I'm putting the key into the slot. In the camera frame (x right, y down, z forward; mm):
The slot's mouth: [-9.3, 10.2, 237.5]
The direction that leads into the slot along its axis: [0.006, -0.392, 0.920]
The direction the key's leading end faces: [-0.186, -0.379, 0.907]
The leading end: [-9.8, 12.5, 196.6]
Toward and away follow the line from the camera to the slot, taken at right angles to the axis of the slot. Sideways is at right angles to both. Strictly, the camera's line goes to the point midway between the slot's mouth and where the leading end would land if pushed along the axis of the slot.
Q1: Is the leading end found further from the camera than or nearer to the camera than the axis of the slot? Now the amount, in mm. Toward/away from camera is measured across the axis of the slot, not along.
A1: Nearer, 13.8 mm

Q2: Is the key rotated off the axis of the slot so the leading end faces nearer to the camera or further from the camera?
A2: Further

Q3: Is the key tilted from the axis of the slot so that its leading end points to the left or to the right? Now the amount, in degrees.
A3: Left, 11°

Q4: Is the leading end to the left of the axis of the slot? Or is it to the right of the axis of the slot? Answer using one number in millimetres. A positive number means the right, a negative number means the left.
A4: -1.8
